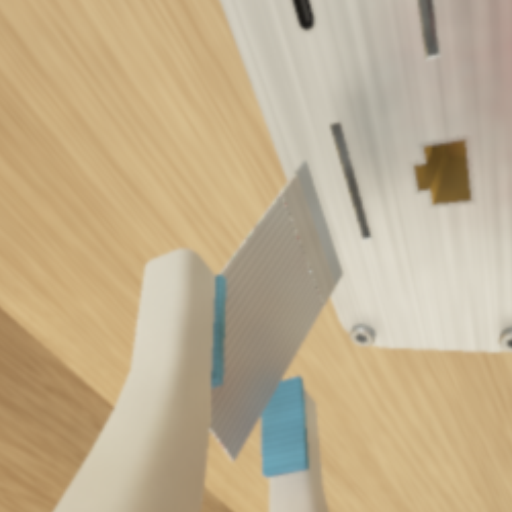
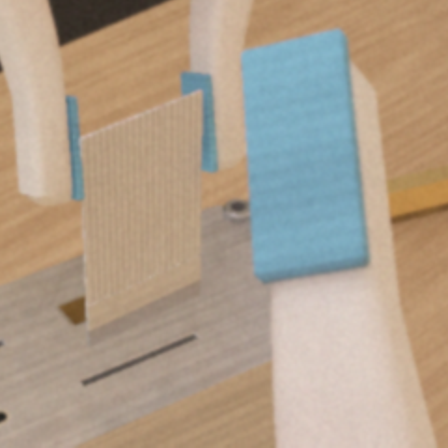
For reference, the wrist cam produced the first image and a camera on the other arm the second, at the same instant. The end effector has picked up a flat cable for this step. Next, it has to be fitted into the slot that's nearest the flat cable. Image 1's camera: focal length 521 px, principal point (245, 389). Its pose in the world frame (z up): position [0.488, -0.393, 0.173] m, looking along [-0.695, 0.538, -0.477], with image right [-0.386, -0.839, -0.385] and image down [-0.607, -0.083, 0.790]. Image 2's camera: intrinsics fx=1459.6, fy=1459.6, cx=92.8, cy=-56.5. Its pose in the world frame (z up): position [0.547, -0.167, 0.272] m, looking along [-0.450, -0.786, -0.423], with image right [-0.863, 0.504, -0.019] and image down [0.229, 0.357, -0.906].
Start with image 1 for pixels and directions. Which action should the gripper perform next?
Swing the flat cable's tail end 5° to the right, pivoting on its tip. Shift the flat cable 1.9 mm to the right and 1.1 mm toward the viewer. Then guide it straight in.
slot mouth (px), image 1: (352, 186)
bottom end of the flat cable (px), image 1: (324, 221)
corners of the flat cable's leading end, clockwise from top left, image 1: (303, 163), (307, 162), (343, 272), (339, 272)
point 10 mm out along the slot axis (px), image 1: (337, 218)
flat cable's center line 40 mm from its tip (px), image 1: (223, 378)
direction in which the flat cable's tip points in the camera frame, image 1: [0.46, -0.75, 0.47]
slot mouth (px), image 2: (140, 358)
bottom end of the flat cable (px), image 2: (145, 319)
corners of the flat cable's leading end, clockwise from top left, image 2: (89, 344), (196, 293), (199, 295), (91, 346)
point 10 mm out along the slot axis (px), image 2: (139, 316)
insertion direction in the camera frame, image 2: [0.02, 0.91, 0.42]
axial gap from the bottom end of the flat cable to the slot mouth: 10.9 mm
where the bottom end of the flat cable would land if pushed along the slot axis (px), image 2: (145, 365)
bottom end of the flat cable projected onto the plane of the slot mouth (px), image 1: (341, 187)
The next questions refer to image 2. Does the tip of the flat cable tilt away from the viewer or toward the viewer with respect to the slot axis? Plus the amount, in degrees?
away, 5°
